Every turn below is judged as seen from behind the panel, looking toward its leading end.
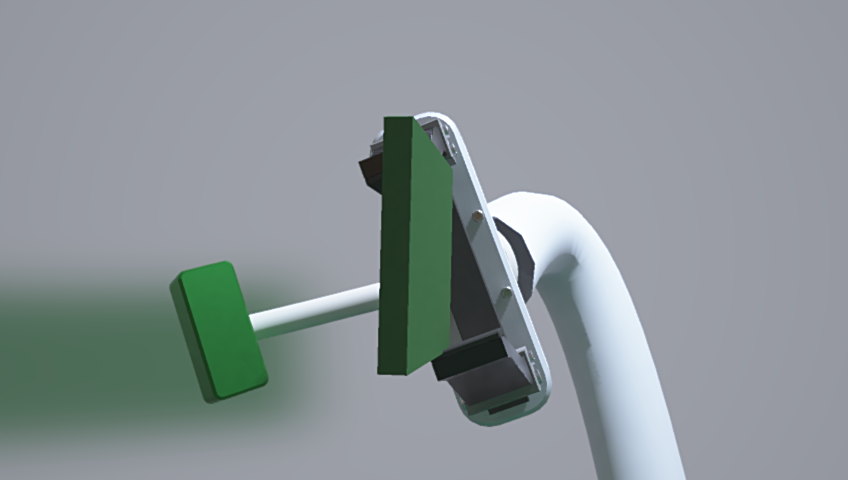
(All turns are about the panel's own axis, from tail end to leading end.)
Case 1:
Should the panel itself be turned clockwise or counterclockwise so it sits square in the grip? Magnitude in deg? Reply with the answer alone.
Clockwise, 22°

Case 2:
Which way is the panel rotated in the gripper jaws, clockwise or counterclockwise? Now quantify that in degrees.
Counterclockwise, 22°
